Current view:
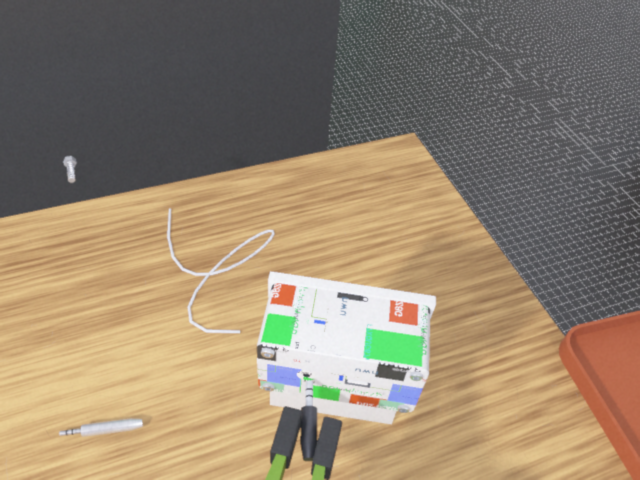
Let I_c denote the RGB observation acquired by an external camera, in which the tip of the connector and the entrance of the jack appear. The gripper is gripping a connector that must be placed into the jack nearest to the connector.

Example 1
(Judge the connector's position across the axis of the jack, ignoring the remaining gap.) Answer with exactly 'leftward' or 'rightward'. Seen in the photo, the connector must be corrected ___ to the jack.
leftward
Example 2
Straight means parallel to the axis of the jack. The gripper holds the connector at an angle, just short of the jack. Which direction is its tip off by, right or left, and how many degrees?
Left, 8 degrees
